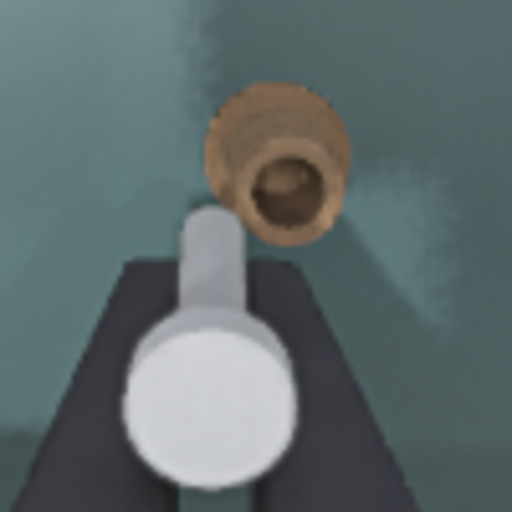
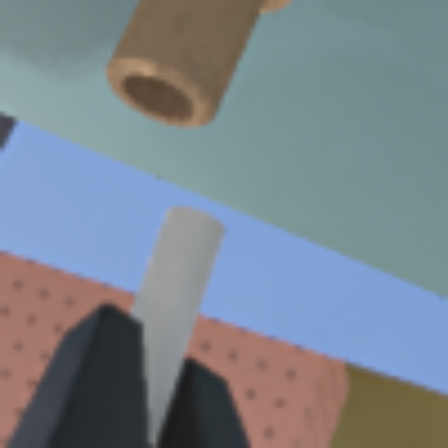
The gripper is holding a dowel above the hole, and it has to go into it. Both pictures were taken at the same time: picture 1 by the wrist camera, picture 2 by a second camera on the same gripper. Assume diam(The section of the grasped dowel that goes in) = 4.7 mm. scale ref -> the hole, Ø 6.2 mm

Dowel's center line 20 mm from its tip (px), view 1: x=211, y=337
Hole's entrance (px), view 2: x=158, y=97
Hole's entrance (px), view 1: x=289, y=192
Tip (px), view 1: x=212, y=235
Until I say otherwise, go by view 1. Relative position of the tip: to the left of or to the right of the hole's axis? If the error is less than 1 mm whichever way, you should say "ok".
Left
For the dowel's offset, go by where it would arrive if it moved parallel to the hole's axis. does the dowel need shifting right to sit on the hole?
yes
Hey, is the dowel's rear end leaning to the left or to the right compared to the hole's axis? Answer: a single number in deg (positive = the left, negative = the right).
2
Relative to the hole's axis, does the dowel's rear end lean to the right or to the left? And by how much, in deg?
2° left
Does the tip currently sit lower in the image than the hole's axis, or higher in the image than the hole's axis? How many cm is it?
0.15 cm lower
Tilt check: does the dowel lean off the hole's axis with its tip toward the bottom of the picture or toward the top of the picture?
Up
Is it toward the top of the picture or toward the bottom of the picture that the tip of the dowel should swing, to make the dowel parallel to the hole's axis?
Down
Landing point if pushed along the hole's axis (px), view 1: x=209, y=211
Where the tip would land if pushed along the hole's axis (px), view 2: x=230, y=140
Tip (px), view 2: x=195, y=221
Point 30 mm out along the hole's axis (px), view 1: x=326, y=306
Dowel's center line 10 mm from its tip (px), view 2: x=153, y=344
